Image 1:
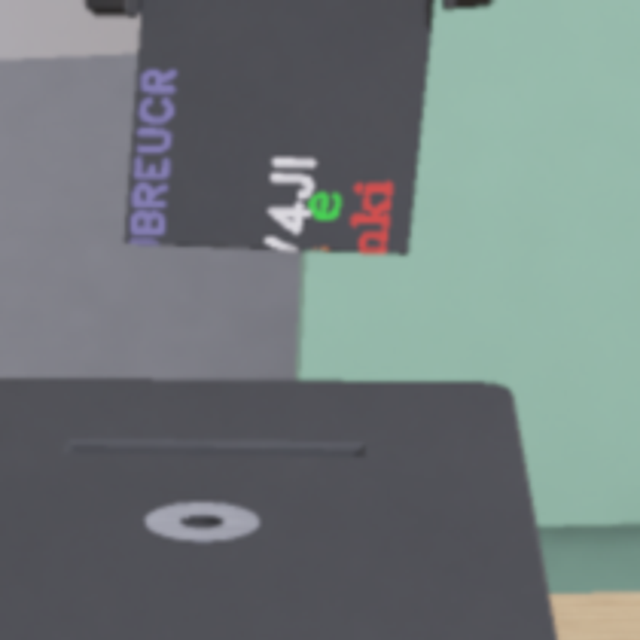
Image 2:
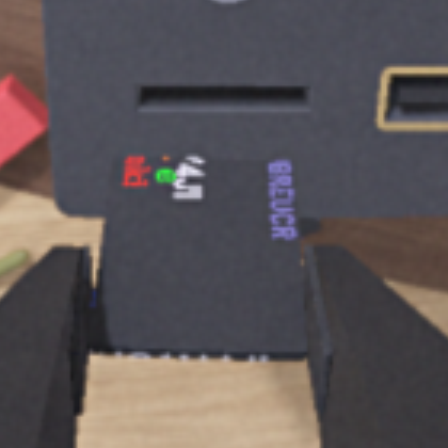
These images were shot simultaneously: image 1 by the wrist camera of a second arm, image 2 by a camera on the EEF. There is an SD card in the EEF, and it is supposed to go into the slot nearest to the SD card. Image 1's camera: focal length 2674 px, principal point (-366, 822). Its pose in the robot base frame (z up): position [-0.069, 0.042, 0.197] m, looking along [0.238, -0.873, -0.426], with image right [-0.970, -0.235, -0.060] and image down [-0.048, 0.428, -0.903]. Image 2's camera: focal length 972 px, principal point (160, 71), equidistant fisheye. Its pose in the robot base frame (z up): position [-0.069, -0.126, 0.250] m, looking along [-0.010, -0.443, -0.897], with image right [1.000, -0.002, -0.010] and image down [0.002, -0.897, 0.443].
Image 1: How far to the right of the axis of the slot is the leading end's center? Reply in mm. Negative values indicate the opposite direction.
+3.8
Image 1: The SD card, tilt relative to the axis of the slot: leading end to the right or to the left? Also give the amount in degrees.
2.8 degrees left
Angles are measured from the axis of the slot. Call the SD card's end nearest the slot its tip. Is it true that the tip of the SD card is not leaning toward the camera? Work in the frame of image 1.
No
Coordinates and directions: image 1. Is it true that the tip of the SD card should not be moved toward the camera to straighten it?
Yes
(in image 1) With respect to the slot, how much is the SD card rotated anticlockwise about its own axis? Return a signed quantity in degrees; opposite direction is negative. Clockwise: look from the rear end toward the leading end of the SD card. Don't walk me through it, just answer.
0.0
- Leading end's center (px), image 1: (264, 249)
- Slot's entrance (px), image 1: (213, 447)
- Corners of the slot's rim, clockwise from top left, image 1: (72, 439), (359, 443), (359, 455), (68, 451)
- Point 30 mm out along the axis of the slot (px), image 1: (224, 107)
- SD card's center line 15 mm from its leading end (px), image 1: (280, 68)
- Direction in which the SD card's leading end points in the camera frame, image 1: [-0.02, 0.96, 0.29]
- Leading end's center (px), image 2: (203, 163)
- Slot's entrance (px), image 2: (225, 98)
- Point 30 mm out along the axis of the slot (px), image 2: (236, 213)
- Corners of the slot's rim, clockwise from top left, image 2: (139, 88), (310, 88), (308, 108), (140, 108)
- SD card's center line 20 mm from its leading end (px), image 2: (199, 274)
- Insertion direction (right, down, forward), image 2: [0.01, -0.44, 0.90]
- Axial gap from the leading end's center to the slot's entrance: 17.8 mm
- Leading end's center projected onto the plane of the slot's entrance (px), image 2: (199, 100)
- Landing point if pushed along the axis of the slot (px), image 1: (256, 447)
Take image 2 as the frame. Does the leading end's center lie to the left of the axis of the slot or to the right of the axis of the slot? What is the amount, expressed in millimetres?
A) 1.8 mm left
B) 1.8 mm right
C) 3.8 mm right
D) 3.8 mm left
D
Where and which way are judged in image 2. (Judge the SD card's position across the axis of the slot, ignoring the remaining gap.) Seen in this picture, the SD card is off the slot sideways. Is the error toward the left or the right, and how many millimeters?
Toward the left, 3.8 mm
